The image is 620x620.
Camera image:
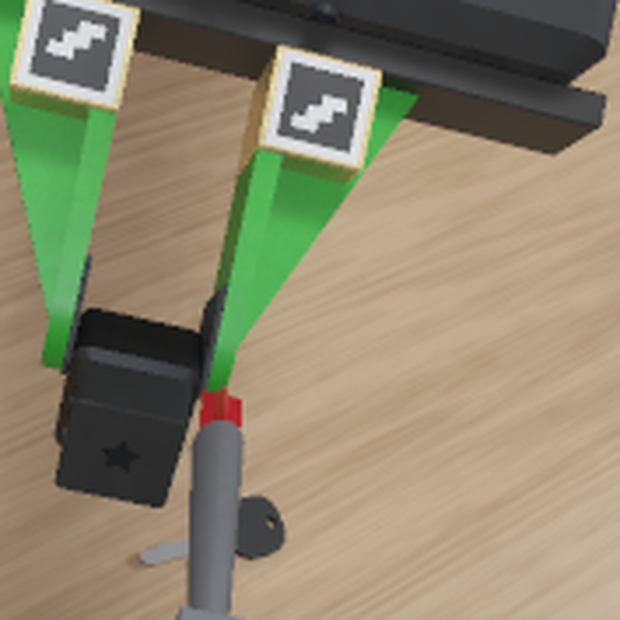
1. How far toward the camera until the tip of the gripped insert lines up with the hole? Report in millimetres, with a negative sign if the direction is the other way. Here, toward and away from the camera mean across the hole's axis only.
-33

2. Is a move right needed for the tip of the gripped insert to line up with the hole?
No

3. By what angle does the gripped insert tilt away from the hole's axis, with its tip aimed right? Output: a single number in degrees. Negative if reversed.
0

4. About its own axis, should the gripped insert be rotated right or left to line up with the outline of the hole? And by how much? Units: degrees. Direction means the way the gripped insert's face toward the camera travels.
Hard to tell from this view: somewhere between 11° left and 21° right. I'd look again from closer, or from another side.
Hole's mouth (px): (120, 456)
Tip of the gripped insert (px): (220, 400)
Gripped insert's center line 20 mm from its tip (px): (214, 506)
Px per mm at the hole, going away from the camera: 5.1
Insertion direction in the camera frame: [0.02, -0.62, 0.78]
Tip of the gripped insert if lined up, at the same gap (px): (102, 580)
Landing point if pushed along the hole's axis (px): (226, 283)
